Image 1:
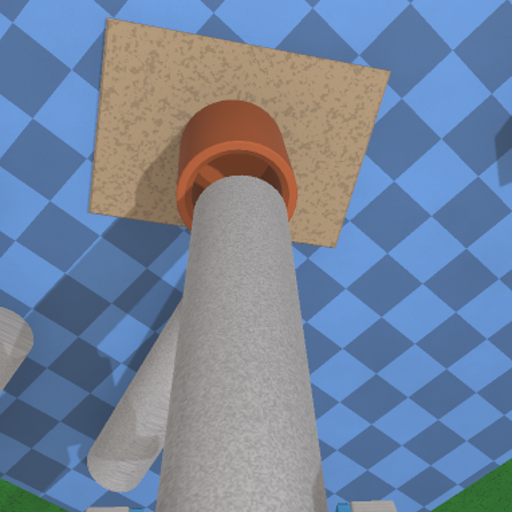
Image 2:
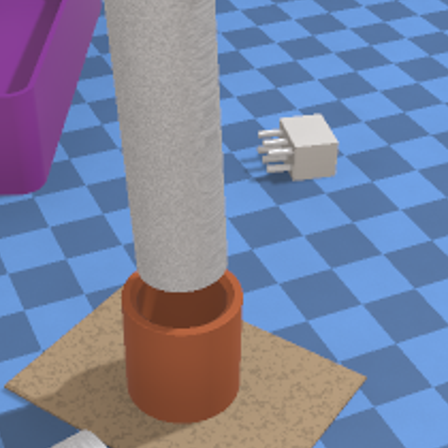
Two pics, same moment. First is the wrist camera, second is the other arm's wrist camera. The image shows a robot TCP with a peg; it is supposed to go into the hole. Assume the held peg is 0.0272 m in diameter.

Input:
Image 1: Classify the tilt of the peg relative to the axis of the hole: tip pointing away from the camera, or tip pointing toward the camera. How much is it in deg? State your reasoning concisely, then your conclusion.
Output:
Tip at [240, 217]
50 mm back along its center line: [240, 331]
If it were straight, that would be at [253, 327]
The difference has a component of 2.5 px away from the camera
At about 3.58 px/mm, that's 2.5 / 3.58 = 0.7 mm
Its tail end leans asin(0.7 / 50) = 1° that way, so its tip points toward the camera
Answer: Toward, 1°
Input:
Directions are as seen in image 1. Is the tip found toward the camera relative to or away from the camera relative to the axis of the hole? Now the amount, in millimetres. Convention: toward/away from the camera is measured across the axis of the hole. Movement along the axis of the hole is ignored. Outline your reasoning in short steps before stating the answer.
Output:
Image 1: tip at [240, 217], hole at [237, 198]
Image 2: tip at [182, 263], hole at [182, 293]
Let g be the gap along the axis, d the offset away from image 1's camera, and s the offset to the right in image 1
s ≈ 0.3 mm
In image 1 it looks 5.6 mm out along the axis: 0.46 g + 0.89 d = 5.6
In image 2 it looks 9.0 mm out along the axis: 0.76 g - 0.61 d - 0.21 s = 9.0
Solving: g = 12.0 mm, d = 0.1 mm
Answer: Away, 0.1 mm
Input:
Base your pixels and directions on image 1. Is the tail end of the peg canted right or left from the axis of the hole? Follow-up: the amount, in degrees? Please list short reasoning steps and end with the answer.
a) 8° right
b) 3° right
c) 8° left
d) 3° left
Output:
Tip at [240, 217]
50 mm back along its center line: [240, 331]
If it were straight, that would be at [253, 327]
The difference has a component of 12.5 px left
At about 4.56 px/mm, that's 12.5 / 4.56 = 2.7 mm
Its tail end leans asin(2.7 / 50) = 3° that way, so its tip points right
Answer: d
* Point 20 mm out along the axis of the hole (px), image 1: [240, 230]
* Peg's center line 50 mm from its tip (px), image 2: [169, 115]
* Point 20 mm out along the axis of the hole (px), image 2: [181, 241]
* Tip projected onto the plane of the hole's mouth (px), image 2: [182, 293]
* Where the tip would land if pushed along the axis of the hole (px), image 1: [238, 198]
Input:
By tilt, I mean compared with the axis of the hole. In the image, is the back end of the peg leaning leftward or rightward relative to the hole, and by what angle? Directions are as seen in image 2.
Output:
Leftward, 3°
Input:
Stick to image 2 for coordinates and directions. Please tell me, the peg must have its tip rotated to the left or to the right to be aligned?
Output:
To the left.
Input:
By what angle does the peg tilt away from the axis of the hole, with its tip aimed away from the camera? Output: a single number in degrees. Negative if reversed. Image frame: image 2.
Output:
0
